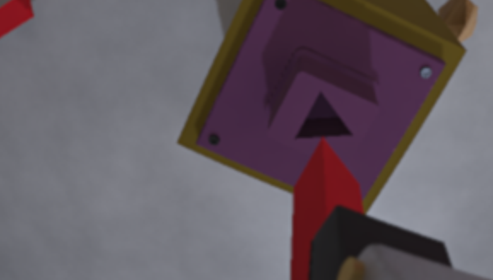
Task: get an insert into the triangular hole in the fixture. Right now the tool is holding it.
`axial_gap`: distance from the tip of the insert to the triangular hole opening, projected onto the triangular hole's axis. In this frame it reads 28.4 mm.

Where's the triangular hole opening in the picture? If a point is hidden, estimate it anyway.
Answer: (322, 122)
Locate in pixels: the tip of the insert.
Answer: (325, 168)
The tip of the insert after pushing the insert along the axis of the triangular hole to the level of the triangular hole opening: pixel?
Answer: (322, 121)
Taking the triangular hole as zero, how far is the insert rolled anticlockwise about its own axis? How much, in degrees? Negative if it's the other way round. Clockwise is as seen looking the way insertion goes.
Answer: 0
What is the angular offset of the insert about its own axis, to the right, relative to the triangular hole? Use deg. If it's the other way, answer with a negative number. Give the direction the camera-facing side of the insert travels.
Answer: 0
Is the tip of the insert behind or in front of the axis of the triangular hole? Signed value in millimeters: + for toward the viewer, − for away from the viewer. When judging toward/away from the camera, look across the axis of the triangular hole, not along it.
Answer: 0.1
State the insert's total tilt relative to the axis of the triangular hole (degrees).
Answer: 0
